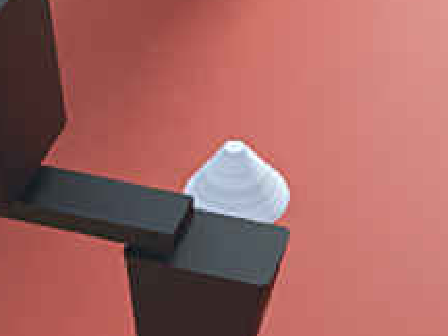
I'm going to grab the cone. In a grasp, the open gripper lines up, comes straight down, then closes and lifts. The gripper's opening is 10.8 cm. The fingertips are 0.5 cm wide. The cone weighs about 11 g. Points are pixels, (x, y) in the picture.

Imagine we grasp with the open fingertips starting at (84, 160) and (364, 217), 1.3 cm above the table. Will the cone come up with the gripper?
No
